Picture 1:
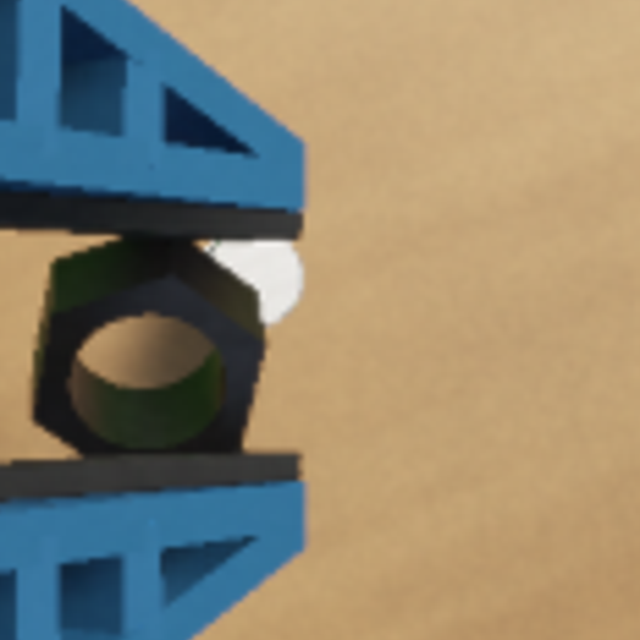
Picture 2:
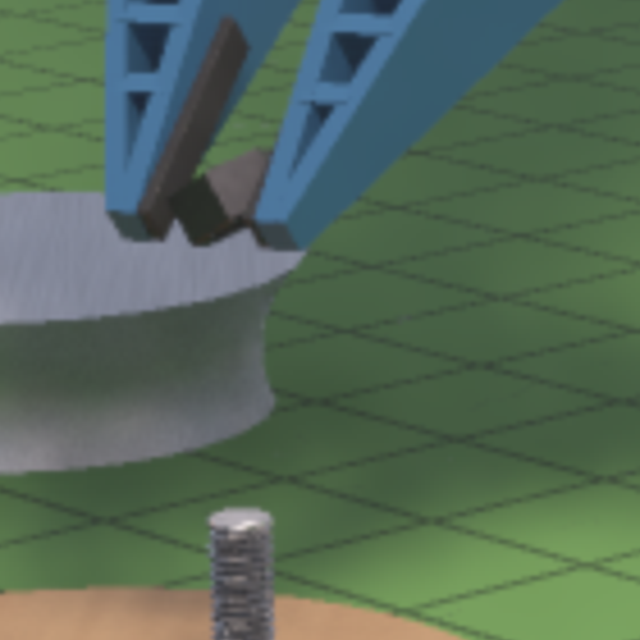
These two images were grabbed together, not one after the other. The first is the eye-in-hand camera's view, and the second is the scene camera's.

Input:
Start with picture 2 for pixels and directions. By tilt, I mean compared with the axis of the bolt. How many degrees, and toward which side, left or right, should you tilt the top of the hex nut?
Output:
27 degrees, right
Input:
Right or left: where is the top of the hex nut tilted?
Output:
left
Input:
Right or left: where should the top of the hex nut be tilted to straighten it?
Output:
right
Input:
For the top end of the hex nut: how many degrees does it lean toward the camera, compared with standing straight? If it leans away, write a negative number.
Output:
-20°
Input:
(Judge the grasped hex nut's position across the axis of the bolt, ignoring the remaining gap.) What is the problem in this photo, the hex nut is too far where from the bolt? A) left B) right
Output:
B
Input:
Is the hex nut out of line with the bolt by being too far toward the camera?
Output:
No
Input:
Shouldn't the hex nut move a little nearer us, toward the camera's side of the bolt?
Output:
Yes
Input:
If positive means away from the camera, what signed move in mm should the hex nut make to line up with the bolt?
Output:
-9 mm
